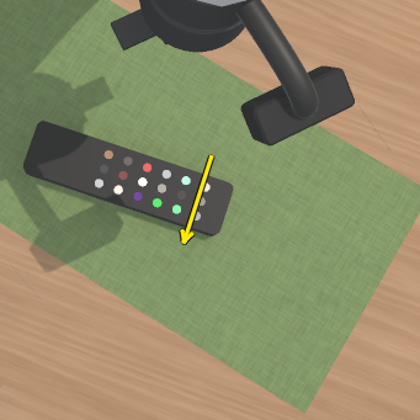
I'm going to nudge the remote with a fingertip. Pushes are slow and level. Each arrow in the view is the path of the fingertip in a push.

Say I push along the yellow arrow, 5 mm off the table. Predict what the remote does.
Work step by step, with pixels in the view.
The push goes from (211, 156) to (184, 241).
In the view, it goes mostly down.
The center of mass is at (127, 178).
The push's line passes right of the center of mass.
Pushing down, right of the center of mass, turns it clockwise.
Answer: It slides, and turns clockwise by about 35° (seen from above).
